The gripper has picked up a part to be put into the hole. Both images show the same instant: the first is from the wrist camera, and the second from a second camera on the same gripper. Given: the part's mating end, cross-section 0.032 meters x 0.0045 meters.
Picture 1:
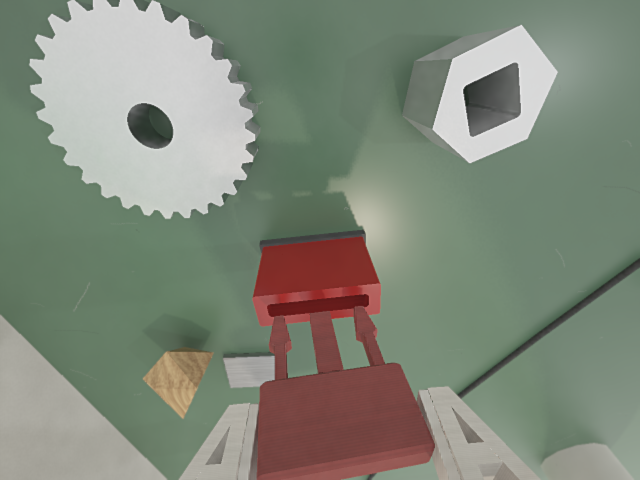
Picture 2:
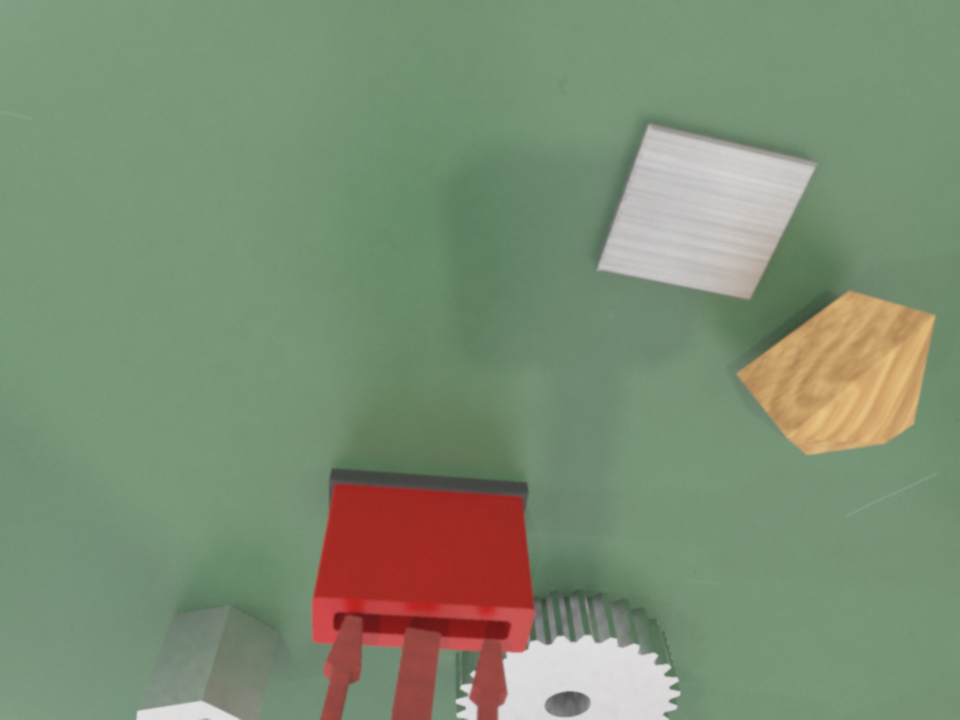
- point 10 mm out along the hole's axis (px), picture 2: (420, 675)
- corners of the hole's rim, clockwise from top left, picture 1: (266, 304), (368, 293), (368, 306), (269, 317)
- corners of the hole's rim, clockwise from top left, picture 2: (333, 611), (512, 621), (507, 640), (332, 631)
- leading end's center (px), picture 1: (319, 315)
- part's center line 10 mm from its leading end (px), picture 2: (415, 686)
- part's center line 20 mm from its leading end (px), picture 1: (330, 373)
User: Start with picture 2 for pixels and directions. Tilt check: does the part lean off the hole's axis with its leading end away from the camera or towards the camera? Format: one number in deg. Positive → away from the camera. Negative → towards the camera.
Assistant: 1
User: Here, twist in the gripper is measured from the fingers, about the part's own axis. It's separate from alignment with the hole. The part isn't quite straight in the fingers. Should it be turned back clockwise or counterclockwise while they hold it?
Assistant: It should be turned back counterclockwise, 4 degrees.
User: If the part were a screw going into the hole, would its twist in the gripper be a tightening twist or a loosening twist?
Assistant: It would be a tightening twist of 4 degrees.
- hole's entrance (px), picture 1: (318, 305)
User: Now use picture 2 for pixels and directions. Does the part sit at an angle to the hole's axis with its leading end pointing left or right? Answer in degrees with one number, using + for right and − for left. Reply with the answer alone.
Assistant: 5
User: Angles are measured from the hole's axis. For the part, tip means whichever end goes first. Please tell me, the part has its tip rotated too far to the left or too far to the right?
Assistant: Too far to the right.
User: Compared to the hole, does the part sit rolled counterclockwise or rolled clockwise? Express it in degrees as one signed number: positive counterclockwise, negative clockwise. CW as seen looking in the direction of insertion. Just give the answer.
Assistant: -4
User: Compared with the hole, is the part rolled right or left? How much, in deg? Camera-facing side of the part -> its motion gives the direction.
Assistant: 4 deg right
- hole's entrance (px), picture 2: (422, 626)
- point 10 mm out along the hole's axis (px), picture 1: (320, 329)
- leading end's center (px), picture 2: (422, 635)
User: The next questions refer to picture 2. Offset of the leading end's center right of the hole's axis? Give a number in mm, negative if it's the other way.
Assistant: 0.0
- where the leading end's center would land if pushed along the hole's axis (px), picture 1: (319, 308)
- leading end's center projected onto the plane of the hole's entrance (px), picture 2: (422, 621)
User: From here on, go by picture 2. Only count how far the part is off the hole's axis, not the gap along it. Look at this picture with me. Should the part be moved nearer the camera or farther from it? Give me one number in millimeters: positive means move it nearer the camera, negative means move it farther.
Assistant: -1.5 mm
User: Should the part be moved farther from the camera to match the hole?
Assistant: Yes
